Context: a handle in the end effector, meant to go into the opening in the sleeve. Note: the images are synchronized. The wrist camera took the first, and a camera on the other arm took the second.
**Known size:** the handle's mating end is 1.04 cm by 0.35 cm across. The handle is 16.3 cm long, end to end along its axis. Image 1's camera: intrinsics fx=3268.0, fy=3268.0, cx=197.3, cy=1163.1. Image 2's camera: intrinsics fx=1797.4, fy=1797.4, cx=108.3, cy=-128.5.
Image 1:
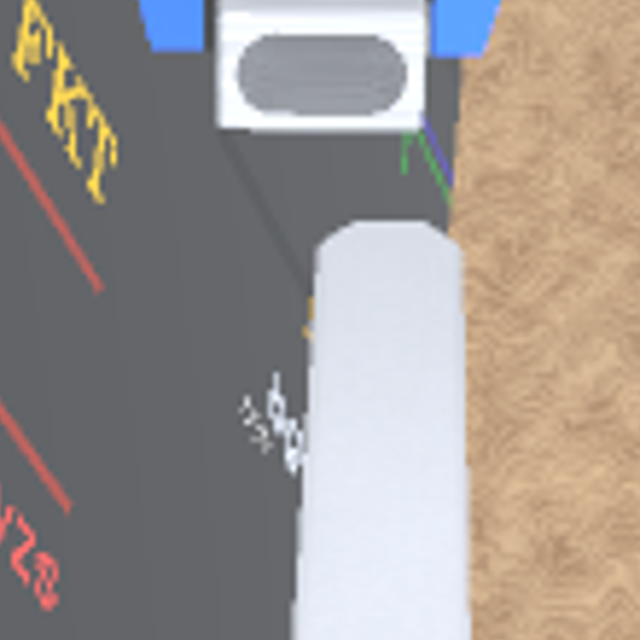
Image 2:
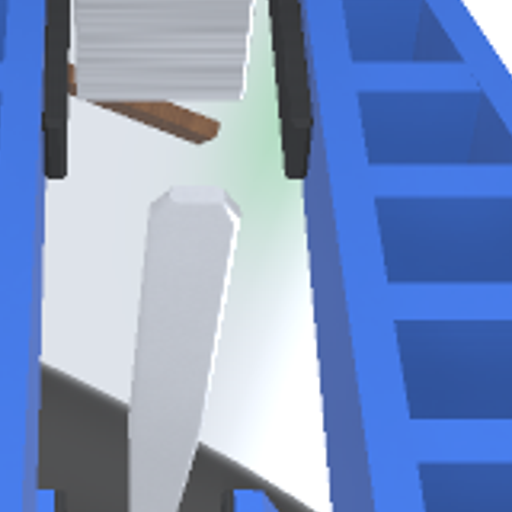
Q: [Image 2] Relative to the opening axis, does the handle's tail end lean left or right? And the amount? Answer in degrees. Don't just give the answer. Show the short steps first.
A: Leading end at (197,194)
50 mm back along its center line: (171,383)
If it were straight, that would be at (182,375)
The difference has a component of 11.2 px left
At about 7.57 px/mm, that's 11.2 / 7.57 = 1.5 mm
Its tail end leans asin(1.5 / 50) = 2° that way, so its leading end points right
=> Left, 2 degrees
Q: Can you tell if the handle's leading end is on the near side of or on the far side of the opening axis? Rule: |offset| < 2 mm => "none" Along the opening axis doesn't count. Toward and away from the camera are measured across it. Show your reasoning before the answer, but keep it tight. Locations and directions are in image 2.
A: Image 2: leading end at (197,194), opening at (159,62)
Image 1: leading end at (390,235), opening at (321,75)
Let g be the gap along the axis, d the offset away from image 2's camera, and s the offset to the right in image 2
s ≈ 4.8 mm
In image 2 it looks 14.4 mm out along the axis: 0.53 g - 0.84 d + 0.02 s = 14.4
In image 1 it looks 11.1 mm out along the axis: 0.38 g + 0.92 d - 0.03 s = 11.1
Solving: g = 28.0 mm, d = 0.6 mm
=> none
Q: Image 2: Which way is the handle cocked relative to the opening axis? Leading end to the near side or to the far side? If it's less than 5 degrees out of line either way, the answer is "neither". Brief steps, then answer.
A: Leading end at (197,194)
50 mm back along its center line: (171,383)
If it were straight, that would be at (182,375)
The difference has a component of 9.5 px to the near side
At about 7.24 px/mm, that's 9.5 / 7.24 = 1.3 mm
Its tail end leans asin(1.3 / 50) = 1° that way, so its leading end points to the far side
=> neither
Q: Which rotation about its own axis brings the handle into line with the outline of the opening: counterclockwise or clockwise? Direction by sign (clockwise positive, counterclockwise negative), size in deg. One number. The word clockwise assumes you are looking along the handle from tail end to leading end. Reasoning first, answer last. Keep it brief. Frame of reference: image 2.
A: Across its leading end, its midline runs from (169,194) to (225,194)
Matched to the opening, that would run from (169,194) to (225,194)
So it's rolled about 0°
=> 0
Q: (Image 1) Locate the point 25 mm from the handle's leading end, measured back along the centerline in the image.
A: (386,391)
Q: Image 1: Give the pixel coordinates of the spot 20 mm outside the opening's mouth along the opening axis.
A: (323,183)
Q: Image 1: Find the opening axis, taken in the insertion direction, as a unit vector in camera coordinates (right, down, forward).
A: [0.02, -0.65, 0.76]
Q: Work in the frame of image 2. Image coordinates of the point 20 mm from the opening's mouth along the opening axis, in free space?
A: (155,162)
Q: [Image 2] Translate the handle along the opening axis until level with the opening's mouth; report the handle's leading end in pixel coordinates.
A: (208,59)
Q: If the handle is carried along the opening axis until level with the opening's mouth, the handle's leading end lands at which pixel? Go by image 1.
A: (382,79)
